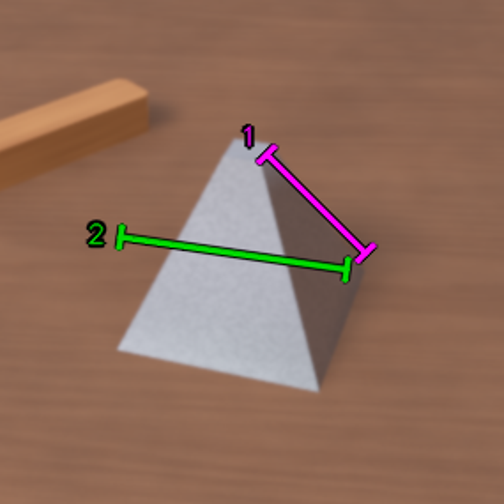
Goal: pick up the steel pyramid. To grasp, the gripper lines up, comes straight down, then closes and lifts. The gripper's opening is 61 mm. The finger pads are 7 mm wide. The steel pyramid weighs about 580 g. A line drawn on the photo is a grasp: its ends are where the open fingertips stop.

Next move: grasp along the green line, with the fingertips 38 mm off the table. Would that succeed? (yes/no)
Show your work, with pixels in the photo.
Open fingertips: [120, 237] and [346, 269]
Way in: clear.
Between the pads: nothing. They close 9 mm to the side of it.
Answer: no
